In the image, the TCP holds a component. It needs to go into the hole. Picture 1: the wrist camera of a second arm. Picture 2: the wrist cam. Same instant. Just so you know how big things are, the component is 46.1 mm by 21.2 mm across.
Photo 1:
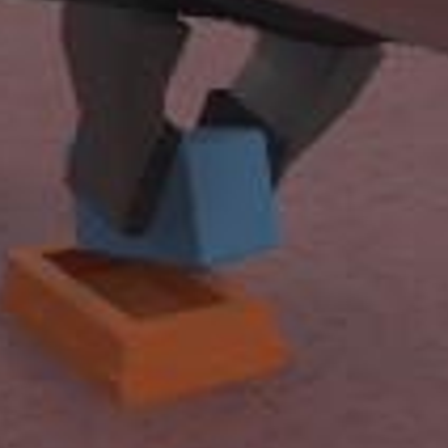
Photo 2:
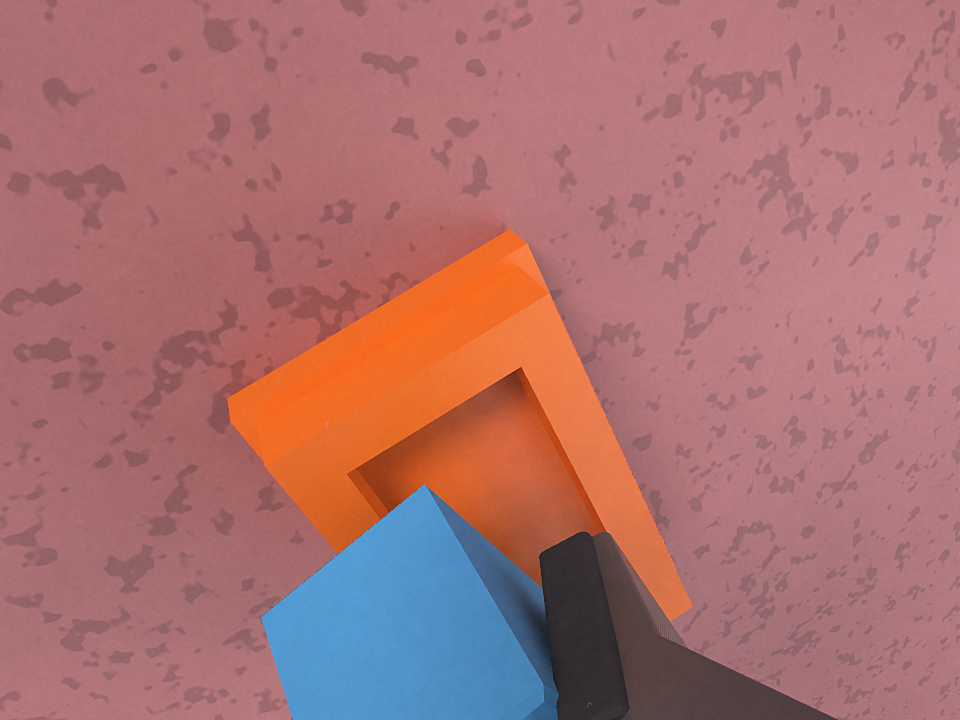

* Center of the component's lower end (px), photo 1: (175, 249)
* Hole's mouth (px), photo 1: (130, 276)
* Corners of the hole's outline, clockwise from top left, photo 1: (39, 254), (125, 237), (231, 300), (137, 322)
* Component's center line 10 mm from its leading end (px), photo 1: (168, 205)
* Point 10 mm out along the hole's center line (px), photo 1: (129, 233)
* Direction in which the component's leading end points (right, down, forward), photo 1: [0.15, 0.98, 0.09]
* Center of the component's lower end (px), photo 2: (449, 620)
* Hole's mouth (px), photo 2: (515, 548)
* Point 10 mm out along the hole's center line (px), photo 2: (547, 603)
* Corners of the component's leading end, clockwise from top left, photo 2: (270, 608), (419, 487), (580, 628), (471, 716)
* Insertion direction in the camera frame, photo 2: [-0.33, -0.44, 0.83]
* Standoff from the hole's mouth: 4.4 mm
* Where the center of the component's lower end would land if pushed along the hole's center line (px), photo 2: (439, 595)
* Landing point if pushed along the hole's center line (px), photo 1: (175, 267)
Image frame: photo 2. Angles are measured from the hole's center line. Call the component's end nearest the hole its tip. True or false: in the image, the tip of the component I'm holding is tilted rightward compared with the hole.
False
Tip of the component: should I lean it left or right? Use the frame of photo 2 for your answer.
Right.
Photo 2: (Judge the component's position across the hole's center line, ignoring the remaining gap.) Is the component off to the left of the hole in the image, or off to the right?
It's off to the left.
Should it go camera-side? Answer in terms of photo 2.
Yes.
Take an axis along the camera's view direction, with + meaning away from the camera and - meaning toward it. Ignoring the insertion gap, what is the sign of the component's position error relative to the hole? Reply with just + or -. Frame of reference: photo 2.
+
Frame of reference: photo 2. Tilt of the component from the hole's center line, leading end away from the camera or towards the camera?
Towards
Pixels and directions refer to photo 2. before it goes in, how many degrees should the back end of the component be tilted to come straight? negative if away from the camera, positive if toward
+10.0°
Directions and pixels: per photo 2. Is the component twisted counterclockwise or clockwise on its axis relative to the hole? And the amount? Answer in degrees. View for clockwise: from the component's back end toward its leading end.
Counterclockwise, 8.6°
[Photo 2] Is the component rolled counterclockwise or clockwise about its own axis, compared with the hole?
Counterclockwise
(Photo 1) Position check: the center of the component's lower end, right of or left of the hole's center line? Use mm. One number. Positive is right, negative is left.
10.0
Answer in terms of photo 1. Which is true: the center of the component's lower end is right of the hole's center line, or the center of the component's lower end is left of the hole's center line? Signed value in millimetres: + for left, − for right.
-10.0
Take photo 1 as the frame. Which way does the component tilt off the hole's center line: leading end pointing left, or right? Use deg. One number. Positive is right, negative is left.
7.0
